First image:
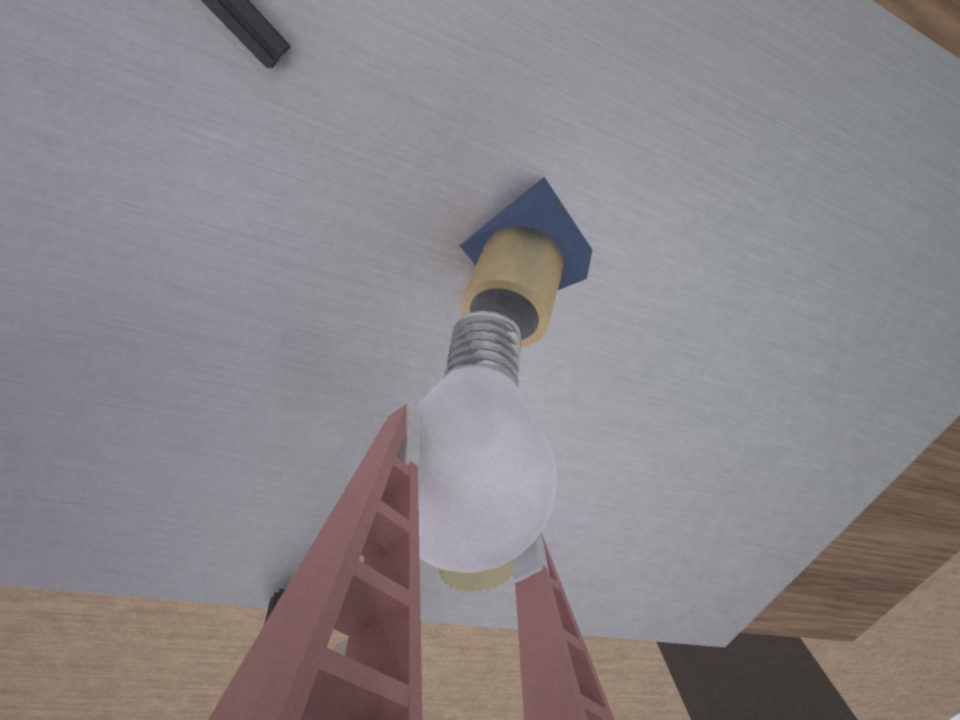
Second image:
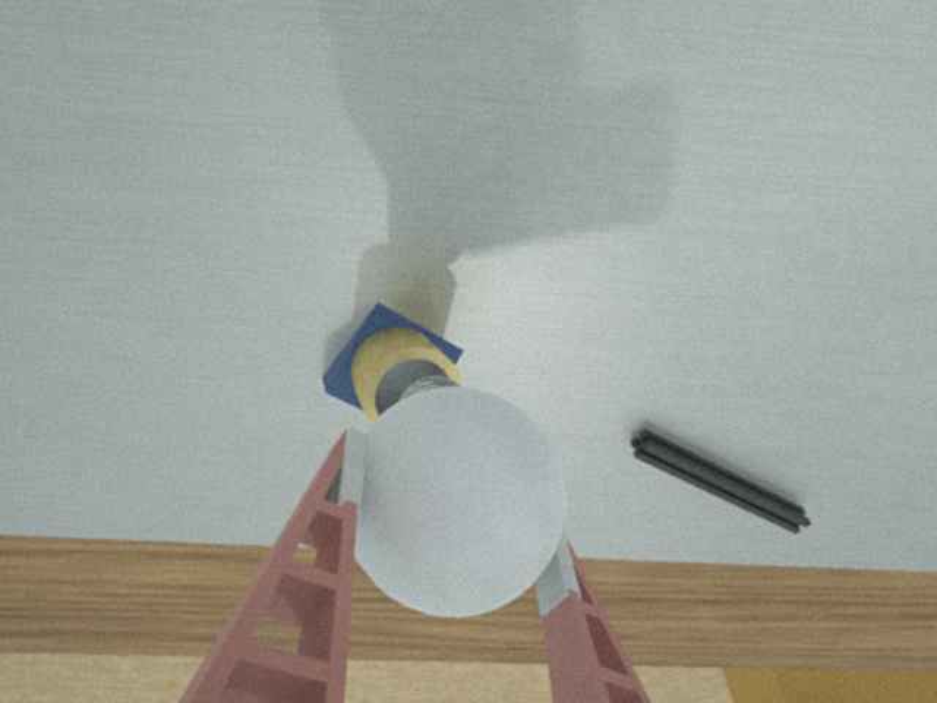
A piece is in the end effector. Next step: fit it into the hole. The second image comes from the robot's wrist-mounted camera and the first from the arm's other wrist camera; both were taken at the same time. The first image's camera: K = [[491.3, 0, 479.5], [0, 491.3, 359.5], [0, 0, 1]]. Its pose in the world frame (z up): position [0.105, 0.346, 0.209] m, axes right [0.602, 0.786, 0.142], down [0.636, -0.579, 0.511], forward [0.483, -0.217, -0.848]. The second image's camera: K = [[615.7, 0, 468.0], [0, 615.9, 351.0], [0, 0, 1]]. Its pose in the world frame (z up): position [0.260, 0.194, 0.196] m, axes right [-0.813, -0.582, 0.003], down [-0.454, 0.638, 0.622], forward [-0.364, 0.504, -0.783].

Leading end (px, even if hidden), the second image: x=435, y=412
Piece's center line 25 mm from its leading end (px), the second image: x=442, y=443
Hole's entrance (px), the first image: x=503, y=316
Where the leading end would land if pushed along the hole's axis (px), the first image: x=495, y=309
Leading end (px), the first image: x=487, y=333
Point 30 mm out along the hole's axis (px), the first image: x=484, y=373
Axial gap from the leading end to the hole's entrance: 13.1 mm
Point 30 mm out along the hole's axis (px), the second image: x=435, y=428
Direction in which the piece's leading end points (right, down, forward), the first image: [0.11, -0.77, 0.62]
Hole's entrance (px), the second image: x=414, y=397

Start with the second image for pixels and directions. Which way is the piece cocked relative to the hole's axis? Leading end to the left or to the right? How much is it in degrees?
9 deg right
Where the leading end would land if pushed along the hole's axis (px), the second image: x=426, y=400
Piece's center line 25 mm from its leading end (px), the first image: x=479, y=388

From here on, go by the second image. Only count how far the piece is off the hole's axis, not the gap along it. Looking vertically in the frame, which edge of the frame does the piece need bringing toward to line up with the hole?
The top edge

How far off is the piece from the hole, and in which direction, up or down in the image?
1.3 mm down

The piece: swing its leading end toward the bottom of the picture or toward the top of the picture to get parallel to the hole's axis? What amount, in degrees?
1 deg down

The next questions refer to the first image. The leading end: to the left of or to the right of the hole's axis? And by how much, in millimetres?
3.7 mm left
